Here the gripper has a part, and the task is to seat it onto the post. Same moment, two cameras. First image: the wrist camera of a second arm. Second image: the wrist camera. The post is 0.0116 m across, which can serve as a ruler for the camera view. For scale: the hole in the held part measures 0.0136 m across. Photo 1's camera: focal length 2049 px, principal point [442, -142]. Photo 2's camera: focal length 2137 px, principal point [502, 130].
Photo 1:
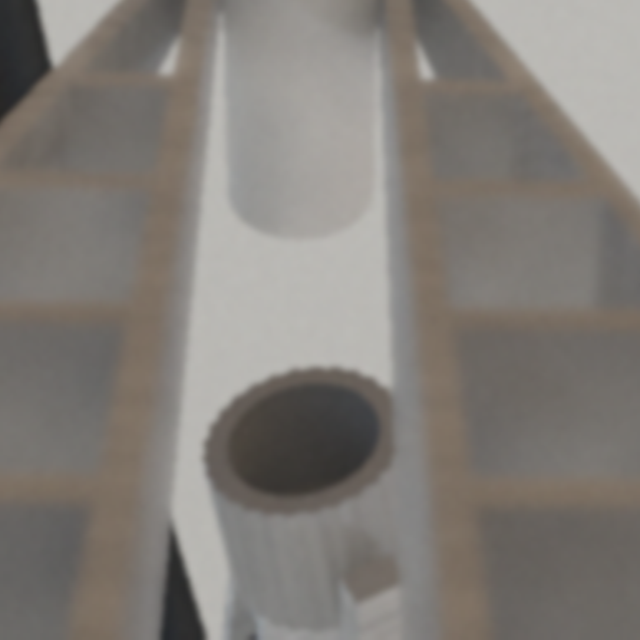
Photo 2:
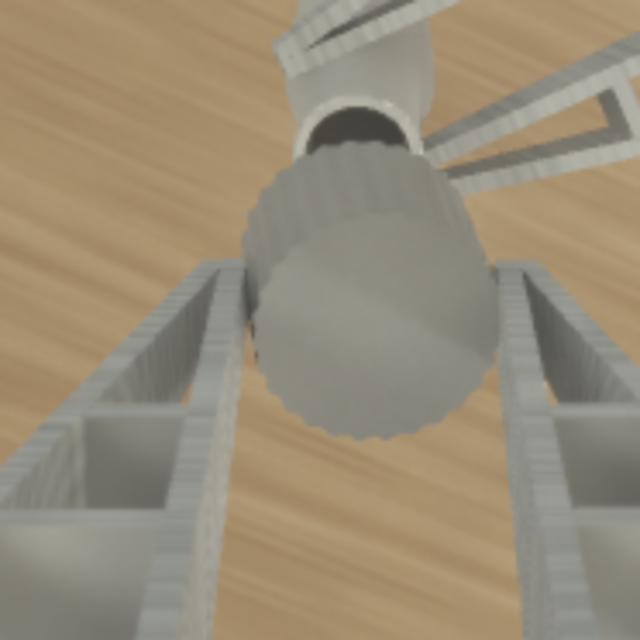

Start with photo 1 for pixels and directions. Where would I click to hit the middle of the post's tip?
[300, 192]
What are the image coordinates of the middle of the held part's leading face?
[303, 437]
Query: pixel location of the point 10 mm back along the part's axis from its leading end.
[321, 520]
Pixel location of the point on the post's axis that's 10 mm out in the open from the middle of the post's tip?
[300, 285]
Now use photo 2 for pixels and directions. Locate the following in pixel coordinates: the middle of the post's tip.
[357, 158]
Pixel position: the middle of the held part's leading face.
[357, 249]
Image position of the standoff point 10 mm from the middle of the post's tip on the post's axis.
[356, 187]
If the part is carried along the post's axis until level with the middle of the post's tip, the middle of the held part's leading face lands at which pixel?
[360, 159]
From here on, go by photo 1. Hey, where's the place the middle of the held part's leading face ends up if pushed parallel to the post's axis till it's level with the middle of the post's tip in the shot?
[303, 194]
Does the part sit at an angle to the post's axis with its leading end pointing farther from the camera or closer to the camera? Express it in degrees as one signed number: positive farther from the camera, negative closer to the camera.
3
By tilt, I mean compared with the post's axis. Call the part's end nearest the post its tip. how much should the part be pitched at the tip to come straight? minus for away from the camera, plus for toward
+3°
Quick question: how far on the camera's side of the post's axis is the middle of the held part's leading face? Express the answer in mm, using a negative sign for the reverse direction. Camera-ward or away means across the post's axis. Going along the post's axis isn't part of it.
0.2
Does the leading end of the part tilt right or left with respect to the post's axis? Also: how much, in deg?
9° left
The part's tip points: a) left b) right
a
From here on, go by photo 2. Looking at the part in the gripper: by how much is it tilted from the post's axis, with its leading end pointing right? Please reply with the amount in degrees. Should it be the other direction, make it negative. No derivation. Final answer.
-7
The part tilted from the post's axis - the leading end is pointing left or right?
Left
